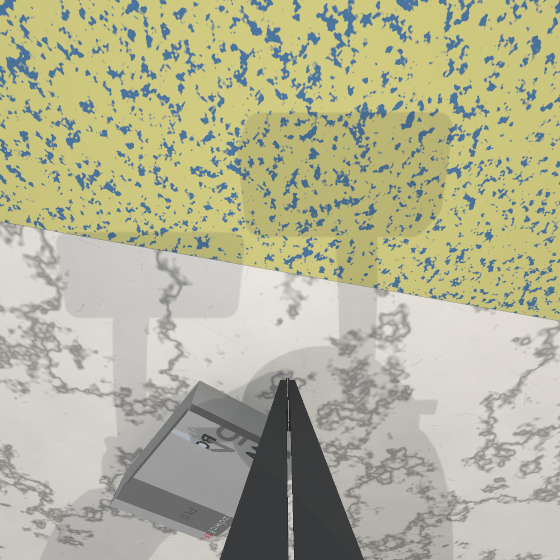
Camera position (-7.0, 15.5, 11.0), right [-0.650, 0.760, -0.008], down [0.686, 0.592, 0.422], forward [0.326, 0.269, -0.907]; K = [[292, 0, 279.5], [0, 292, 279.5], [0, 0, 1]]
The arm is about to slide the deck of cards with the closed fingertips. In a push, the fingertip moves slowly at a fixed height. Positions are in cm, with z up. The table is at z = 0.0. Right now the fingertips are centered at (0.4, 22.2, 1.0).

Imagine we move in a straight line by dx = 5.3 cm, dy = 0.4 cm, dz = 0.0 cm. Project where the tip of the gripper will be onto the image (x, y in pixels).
(226, 450)

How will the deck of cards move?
It slides along with almost no turn.
